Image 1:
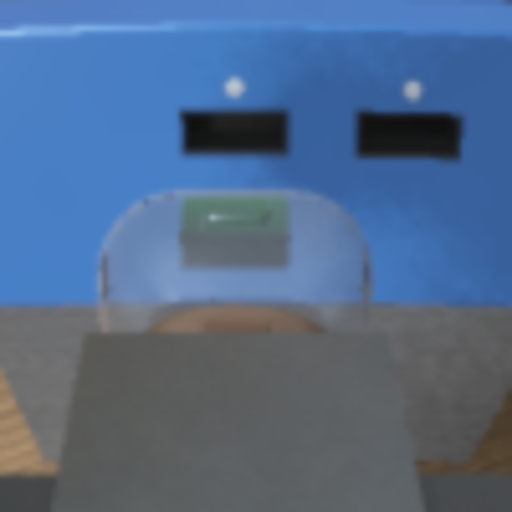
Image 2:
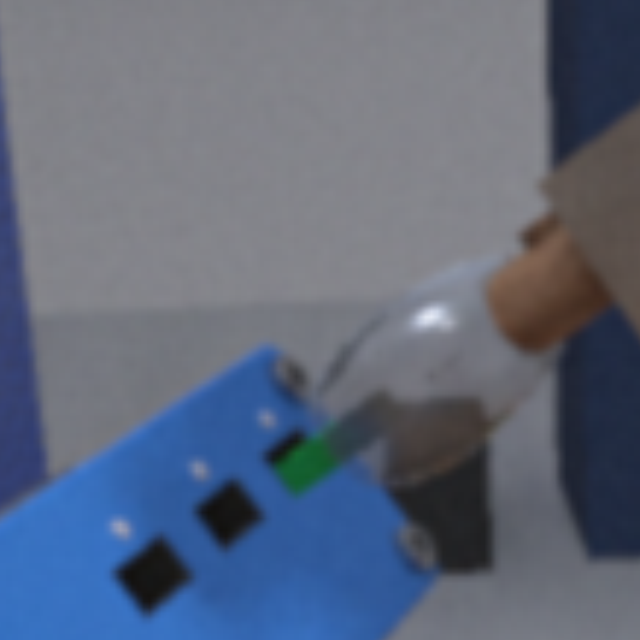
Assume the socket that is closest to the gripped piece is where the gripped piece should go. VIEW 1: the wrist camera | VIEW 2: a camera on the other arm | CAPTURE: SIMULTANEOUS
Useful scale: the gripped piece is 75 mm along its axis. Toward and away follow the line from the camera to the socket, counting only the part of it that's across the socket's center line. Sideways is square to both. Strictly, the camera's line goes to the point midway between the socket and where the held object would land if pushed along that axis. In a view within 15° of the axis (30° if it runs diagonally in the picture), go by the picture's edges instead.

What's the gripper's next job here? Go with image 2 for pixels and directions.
It's lined up and straight, so push it straight in.
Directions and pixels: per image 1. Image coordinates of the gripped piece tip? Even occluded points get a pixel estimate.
[235, 206]
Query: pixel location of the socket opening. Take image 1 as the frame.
[234, 133]
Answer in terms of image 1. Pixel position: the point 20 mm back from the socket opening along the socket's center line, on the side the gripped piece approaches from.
[235, 199]
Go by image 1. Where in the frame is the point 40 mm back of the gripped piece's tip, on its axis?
[236, 424]
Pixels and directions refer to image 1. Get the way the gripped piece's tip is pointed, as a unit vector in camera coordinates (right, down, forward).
[0.00, -0.65, 0.76]
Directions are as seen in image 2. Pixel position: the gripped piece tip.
[302, 469]
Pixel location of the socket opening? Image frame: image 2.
[154, 575]
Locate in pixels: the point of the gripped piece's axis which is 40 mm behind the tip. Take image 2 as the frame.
[607, 249]
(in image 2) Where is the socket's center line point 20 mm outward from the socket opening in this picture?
[290, 477]
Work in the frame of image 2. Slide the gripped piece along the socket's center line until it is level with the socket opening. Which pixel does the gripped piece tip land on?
[154, 575]
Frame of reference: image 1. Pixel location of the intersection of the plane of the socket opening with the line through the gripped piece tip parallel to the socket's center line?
[234, 133]
